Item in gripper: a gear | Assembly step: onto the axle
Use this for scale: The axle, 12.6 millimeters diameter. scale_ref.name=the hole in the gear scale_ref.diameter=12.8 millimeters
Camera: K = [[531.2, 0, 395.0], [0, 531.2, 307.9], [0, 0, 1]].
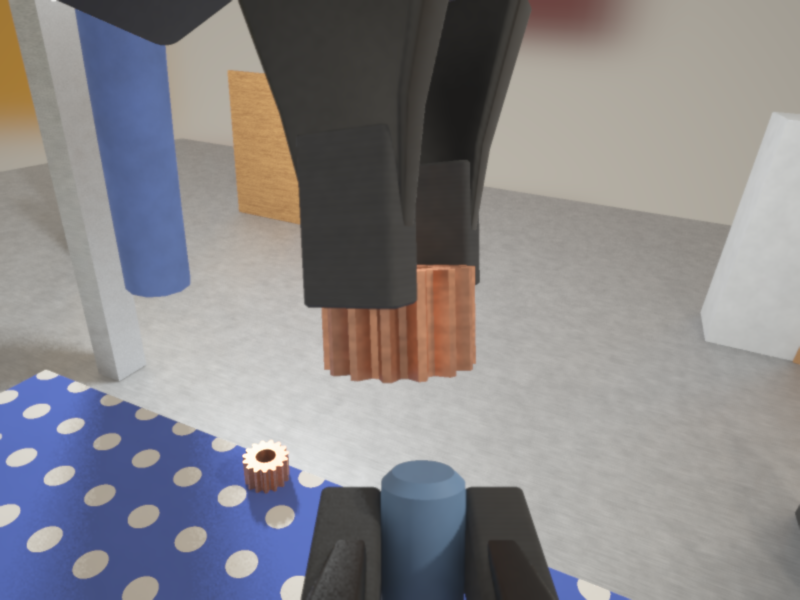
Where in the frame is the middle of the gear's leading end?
(399, 364)
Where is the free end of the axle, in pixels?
(423, 471)
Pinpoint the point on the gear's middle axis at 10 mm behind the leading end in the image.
(398, 310)
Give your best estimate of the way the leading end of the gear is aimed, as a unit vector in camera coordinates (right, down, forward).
[0.03, 0.99, 0.12]
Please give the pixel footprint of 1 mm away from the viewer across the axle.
2.5
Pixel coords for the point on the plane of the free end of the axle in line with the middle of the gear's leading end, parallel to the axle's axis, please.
(399, 431)
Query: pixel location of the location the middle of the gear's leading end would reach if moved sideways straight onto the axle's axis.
(423, 387)
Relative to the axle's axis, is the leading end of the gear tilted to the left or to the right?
right
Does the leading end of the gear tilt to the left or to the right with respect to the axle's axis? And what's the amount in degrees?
2° right
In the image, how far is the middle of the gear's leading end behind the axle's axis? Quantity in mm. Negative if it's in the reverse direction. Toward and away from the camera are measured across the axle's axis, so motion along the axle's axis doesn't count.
19
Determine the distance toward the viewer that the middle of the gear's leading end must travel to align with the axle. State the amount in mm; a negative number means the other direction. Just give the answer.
19
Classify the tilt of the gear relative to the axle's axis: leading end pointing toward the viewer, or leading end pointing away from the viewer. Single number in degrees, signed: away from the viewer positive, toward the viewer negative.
3
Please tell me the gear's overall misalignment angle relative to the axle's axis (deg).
3
